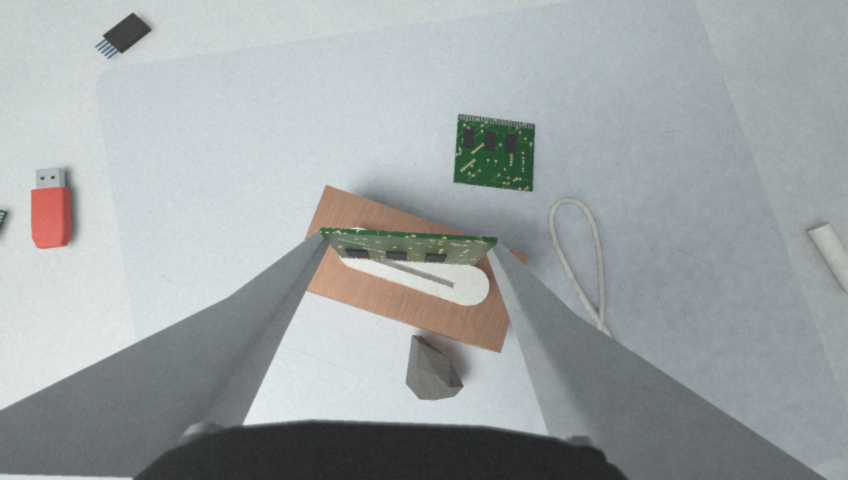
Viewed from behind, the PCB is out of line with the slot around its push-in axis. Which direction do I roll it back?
Clockwise
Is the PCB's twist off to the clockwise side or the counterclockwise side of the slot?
counterclockwise
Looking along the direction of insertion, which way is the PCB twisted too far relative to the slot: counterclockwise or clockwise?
counterclockwise
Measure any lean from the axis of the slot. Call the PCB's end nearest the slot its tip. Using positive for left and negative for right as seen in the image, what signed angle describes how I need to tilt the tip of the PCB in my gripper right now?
4°
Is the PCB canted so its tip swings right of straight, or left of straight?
Right
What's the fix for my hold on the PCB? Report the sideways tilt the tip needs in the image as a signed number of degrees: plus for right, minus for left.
-4°
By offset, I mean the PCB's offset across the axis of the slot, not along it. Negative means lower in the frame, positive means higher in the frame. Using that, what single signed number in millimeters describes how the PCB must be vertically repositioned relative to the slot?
+2.2 mm
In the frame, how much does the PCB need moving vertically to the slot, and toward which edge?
2.2 mm, toward the top edge
